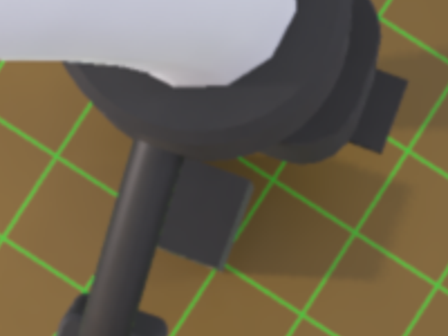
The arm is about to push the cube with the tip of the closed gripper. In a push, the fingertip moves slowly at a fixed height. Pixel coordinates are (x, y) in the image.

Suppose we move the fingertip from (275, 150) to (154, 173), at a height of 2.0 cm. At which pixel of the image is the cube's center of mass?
(192, 211)

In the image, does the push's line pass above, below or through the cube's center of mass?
Above it

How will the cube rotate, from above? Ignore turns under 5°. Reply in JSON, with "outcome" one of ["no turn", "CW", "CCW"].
{"outcome": "CCW"}
